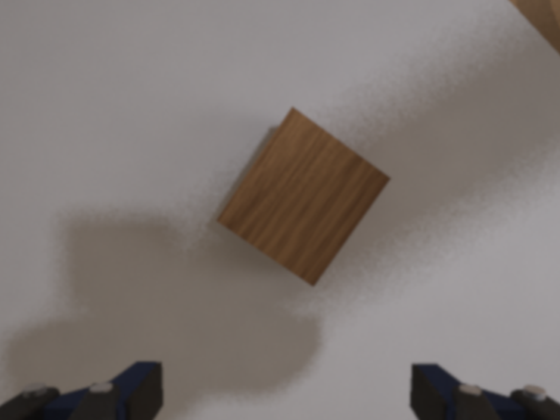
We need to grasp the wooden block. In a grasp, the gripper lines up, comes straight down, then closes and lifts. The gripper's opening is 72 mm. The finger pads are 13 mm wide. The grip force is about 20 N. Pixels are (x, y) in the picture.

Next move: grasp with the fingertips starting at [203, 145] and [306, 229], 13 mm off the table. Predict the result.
A finger hits the wooden block on the way in.
